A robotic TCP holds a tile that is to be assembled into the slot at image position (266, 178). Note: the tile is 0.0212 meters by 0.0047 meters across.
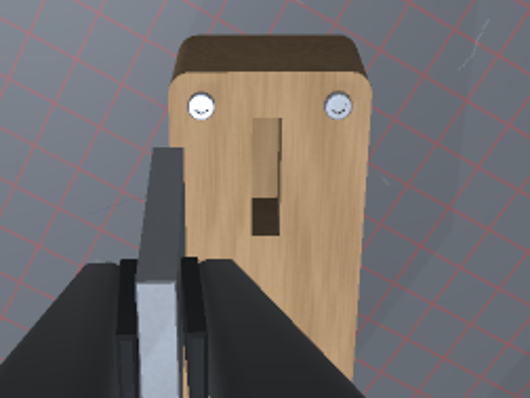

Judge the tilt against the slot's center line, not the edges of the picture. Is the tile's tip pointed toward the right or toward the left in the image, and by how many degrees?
Toward the left, 2°
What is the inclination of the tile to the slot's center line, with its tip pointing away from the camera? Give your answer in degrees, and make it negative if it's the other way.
0
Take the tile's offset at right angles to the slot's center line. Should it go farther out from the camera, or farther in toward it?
Farther out from the camera, 0.8 mm.
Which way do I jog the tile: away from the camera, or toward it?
away
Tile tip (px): x=170, y=212
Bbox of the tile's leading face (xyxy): [152, 146, 186, 273]
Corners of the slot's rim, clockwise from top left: x=252, y=117, x=282, y=117, x=279, y=236, x=250, y=236
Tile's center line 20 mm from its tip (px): x=166, y=268
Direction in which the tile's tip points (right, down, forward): [0.01, -0.48, 0.88]
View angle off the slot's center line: 21 deg
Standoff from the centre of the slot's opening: 19.2 mm
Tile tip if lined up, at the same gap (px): x=267, y=223
